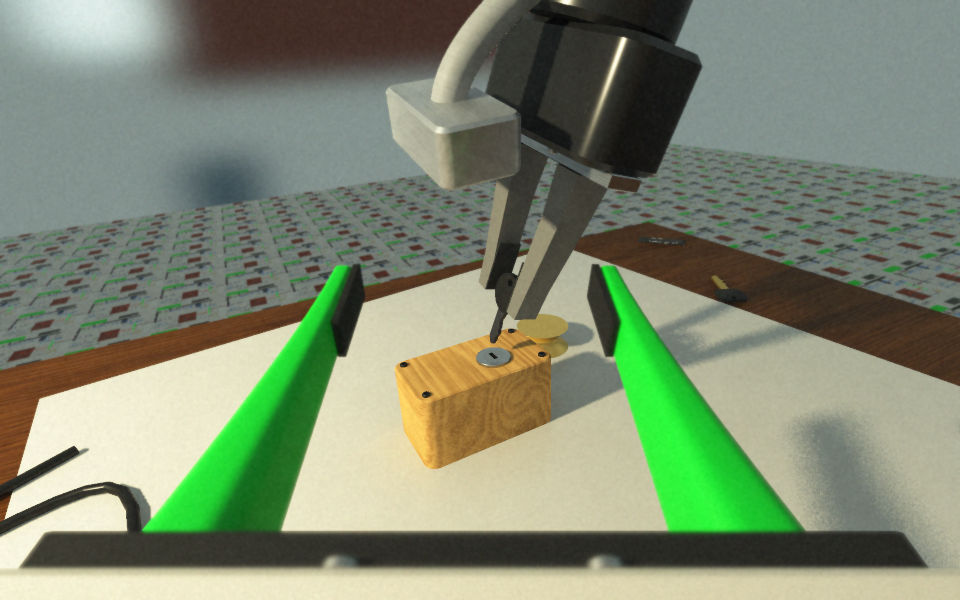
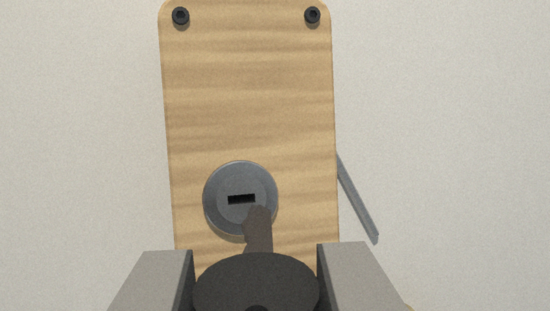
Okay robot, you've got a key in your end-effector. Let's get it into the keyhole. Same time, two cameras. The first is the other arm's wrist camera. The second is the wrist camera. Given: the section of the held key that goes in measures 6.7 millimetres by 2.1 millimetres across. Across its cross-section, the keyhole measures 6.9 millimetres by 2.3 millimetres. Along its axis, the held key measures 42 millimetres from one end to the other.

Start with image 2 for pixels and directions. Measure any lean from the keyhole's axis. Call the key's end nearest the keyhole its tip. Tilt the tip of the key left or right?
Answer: Left
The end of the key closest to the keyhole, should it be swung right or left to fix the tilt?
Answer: It should be swung left.
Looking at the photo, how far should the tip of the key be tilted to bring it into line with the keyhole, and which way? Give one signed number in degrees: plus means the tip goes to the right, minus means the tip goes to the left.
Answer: -10°
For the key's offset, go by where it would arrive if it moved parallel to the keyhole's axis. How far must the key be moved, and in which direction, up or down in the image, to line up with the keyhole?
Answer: 1.2 mm up
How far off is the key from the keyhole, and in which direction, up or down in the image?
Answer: 1.2 mm down
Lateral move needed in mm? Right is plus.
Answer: -2.6 mm
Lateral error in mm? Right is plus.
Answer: 2.6 mm
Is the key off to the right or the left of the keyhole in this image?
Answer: The right
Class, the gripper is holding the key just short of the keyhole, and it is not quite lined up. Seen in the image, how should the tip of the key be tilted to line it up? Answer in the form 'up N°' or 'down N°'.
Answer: down 16°
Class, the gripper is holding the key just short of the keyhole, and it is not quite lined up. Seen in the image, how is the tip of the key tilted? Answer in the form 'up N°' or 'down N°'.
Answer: up 16°
